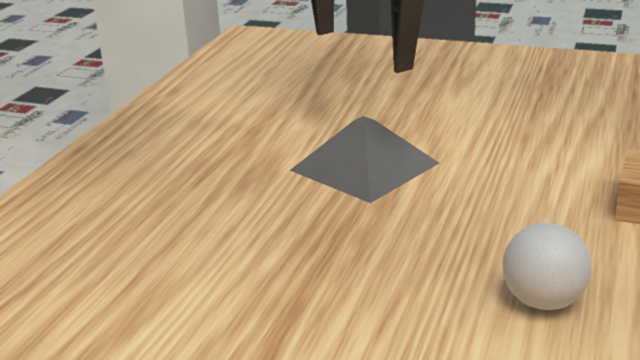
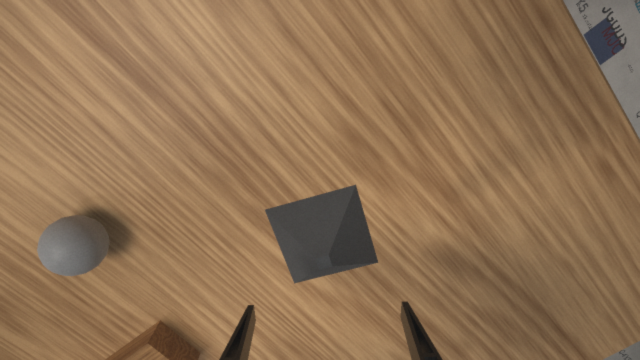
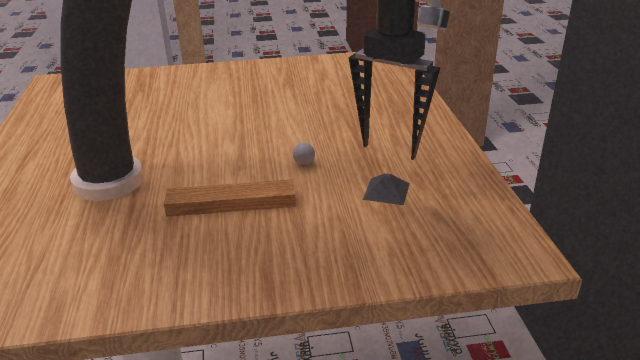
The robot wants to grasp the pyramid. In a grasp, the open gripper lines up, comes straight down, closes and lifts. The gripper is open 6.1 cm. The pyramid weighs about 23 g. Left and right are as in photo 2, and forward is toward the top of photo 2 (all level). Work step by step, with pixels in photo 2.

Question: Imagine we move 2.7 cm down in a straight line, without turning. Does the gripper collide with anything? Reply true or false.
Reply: Path of the gripper's tip: [327, 311] to [326, 272]
Height above the table: 5.8 cm to 3.2 cm
Nothing is in the way.
Answer: false
